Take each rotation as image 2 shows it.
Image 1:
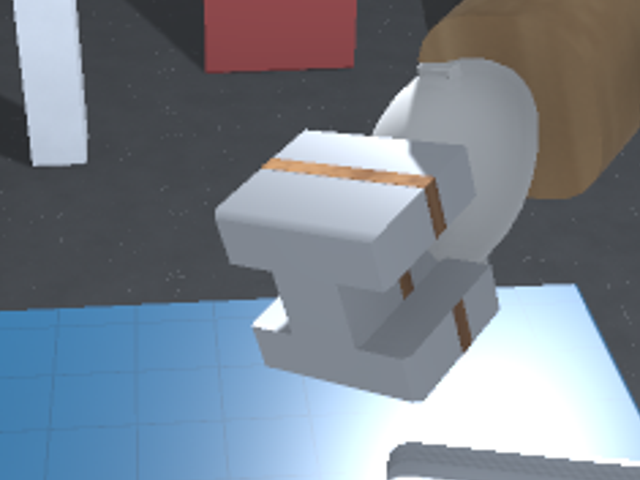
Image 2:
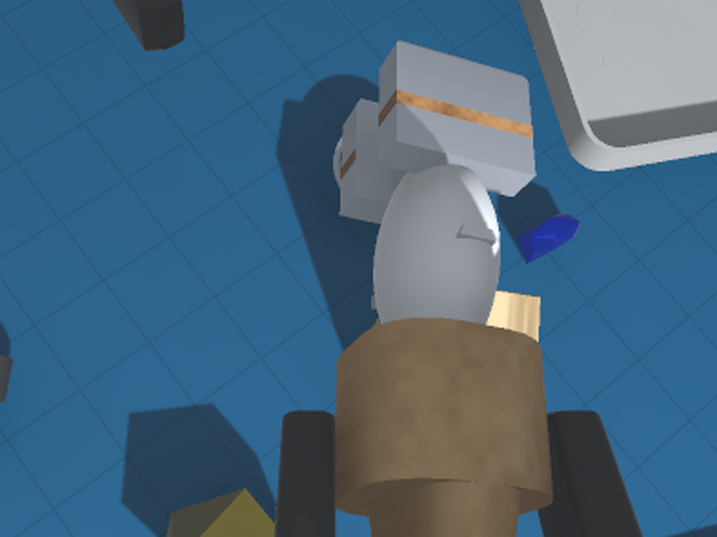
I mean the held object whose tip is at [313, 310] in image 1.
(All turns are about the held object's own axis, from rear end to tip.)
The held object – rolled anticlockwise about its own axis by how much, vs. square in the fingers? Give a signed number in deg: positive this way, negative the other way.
-20
